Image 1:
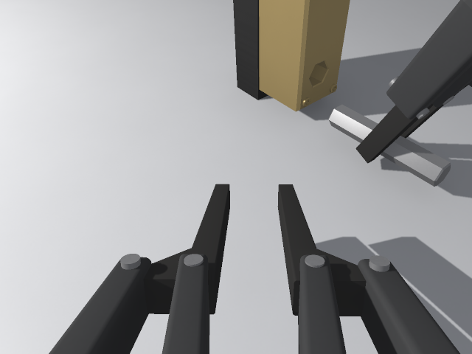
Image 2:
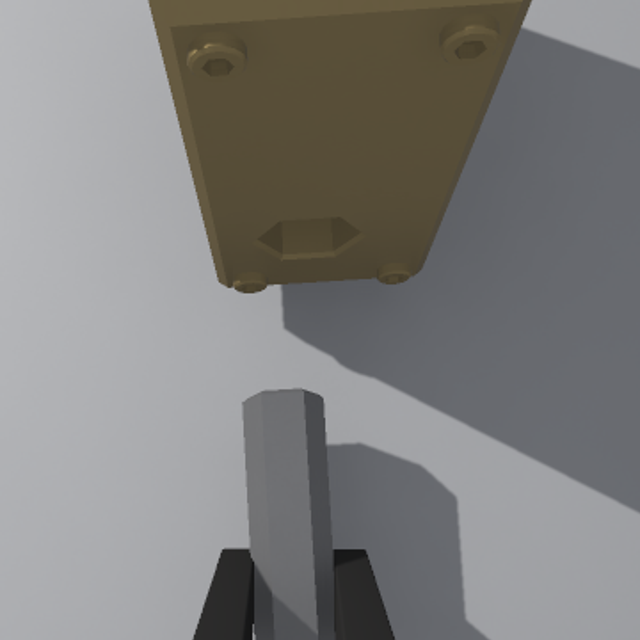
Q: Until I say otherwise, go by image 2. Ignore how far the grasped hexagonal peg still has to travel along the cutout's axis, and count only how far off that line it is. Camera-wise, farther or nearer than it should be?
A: Farther
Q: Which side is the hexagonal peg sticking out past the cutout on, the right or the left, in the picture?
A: left
